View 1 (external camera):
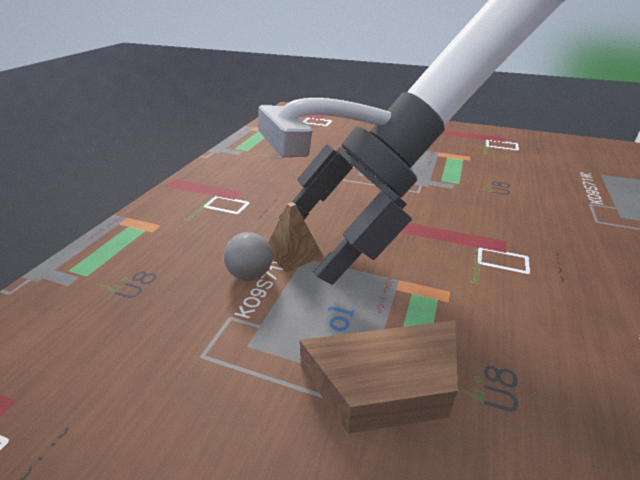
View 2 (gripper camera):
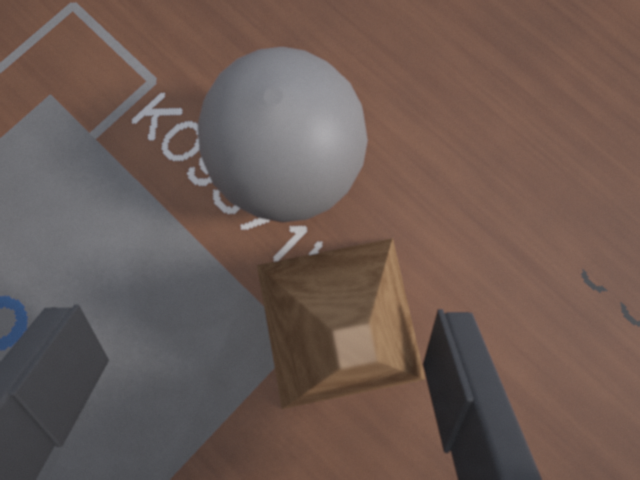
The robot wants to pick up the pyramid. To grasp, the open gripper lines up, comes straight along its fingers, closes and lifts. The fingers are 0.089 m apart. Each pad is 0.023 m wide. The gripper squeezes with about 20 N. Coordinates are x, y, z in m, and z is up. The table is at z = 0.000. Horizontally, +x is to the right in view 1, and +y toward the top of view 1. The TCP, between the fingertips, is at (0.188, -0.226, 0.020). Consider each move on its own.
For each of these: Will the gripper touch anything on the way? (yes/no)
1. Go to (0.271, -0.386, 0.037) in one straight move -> yes
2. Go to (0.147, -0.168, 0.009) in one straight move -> yes
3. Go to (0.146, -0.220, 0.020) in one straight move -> no
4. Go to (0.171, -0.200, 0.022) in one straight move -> no
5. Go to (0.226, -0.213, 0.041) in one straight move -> no
